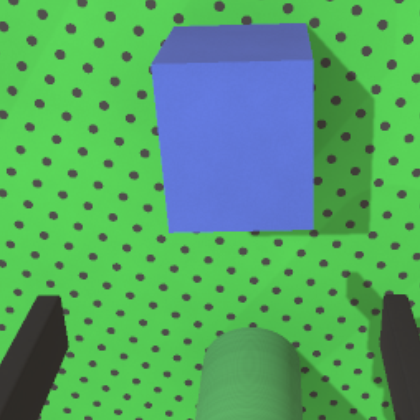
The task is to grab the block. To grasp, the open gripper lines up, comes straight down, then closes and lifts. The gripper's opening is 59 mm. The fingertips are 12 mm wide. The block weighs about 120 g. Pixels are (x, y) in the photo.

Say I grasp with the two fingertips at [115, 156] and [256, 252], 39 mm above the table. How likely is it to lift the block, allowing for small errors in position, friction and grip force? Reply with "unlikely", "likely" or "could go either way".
unlikely
